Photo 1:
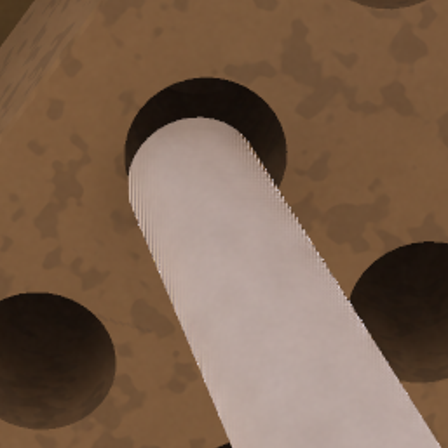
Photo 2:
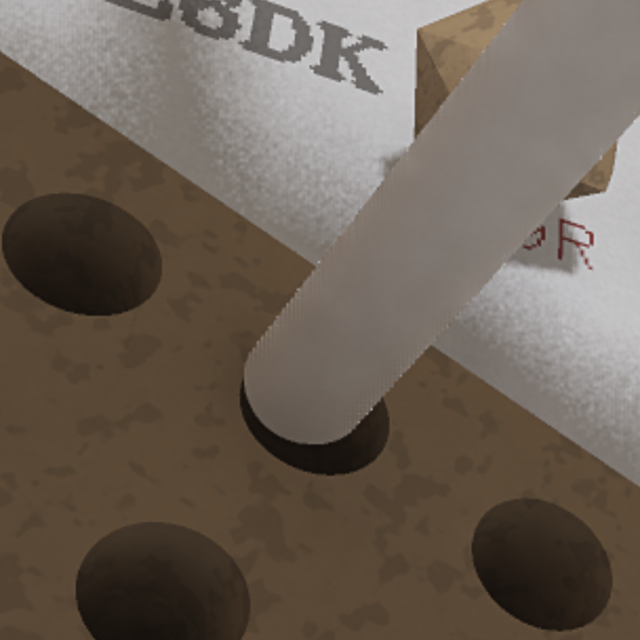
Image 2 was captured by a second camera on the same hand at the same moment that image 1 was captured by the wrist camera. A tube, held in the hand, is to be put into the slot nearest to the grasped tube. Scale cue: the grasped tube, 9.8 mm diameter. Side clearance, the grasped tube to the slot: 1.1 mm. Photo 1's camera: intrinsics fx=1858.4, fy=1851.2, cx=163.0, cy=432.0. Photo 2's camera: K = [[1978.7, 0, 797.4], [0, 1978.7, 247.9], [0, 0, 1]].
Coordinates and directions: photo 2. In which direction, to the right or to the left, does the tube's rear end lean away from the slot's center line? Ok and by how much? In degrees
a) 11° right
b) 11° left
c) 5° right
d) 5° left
c
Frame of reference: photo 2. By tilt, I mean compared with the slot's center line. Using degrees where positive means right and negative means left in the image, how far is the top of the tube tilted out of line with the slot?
5°
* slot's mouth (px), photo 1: (205, 156)
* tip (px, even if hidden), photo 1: (191, 177)
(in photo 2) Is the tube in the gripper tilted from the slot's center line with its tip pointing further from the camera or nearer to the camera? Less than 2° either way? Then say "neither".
further
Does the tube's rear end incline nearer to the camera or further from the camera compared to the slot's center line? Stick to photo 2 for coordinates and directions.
nearer
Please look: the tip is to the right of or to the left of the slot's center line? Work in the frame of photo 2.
left
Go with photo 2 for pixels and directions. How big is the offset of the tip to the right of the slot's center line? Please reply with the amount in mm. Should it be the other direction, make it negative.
-1.7
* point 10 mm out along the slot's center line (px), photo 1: (208, 206)
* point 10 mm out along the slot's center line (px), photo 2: (362, 333)
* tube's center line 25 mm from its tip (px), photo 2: (435, 232)
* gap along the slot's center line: 0.9 mm
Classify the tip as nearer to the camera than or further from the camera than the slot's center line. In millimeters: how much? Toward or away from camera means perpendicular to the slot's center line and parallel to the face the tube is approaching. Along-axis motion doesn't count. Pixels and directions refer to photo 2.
0.2 mm further
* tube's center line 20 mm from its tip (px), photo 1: (246, 283)
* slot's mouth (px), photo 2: (316, 410)
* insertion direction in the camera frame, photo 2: [-0.49, 0.62, 0.61]
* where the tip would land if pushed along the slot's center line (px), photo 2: (297, 397)
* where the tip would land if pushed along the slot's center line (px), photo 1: (191, 173)
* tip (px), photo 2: (301, 391)
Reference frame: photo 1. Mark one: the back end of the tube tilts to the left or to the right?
right
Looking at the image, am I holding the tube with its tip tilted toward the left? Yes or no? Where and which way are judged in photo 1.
Yes
